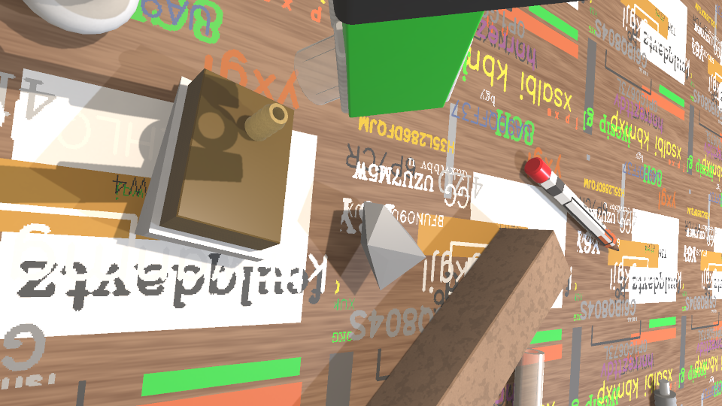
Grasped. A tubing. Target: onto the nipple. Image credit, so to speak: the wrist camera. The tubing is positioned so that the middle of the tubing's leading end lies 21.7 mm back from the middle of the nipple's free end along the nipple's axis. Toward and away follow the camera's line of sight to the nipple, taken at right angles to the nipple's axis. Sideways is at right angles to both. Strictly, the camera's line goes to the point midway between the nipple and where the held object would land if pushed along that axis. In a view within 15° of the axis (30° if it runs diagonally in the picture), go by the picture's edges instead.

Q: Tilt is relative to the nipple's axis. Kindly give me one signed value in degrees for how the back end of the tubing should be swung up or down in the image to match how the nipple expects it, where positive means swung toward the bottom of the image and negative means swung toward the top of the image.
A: -11°
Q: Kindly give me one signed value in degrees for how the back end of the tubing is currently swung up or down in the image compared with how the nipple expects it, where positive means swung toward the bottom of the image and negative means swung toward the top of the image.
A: +11°
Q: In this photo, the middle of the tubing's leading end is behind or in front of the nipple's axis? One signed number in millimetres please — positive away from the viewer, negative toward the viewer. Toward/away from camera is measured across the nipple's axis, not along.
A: -4.0
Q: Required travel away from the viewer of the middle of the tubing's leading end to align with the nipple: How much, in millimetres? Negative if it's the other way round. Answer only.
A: 4.0
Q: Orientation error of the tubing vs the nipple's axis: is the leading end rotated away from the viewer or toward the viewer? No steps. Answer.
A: toward
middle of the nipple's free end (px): (278, 113)
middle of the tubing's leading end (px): (310, 77)
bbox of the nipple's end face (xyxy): [269, 103, 287, 123]
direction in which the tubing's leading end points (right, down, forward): [-0.86, 0.22, 0.45]
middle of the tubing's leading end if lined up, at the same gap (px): (325, 80)
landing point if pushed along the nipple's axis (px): (263, 111)
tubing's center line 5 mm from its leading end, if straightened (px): (323, 68)
